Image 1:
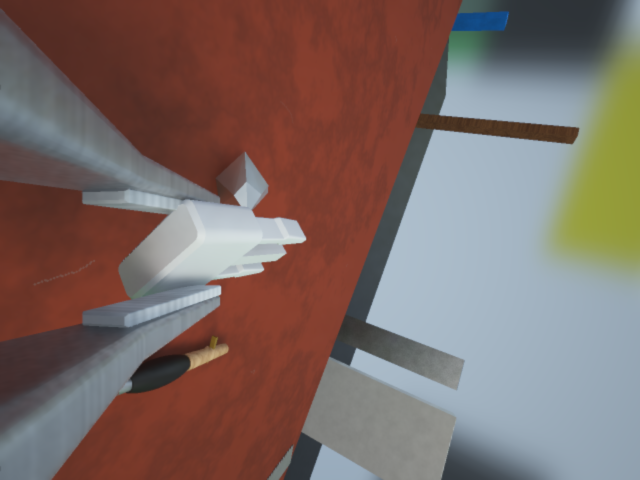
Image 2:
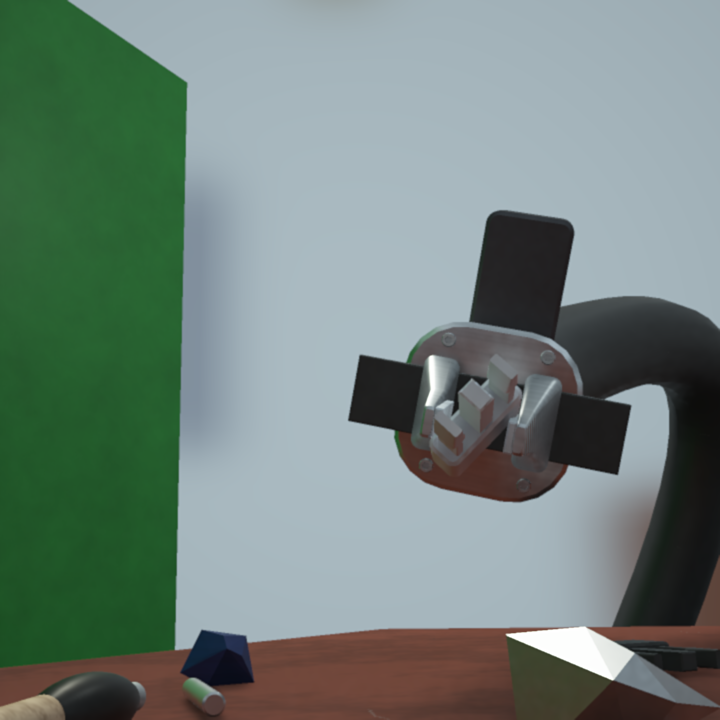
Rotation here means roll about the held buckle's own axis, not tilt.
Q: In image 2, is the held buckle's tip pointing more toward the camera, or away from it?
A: toward
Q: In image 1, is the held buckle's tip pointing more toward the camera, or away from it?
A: away
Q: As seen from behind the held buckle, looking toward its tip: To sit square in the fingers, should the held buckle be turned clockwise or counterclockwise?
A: clockwise
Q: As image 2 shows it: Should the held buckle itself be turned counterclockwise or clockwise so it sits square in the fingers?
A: counterclockwise
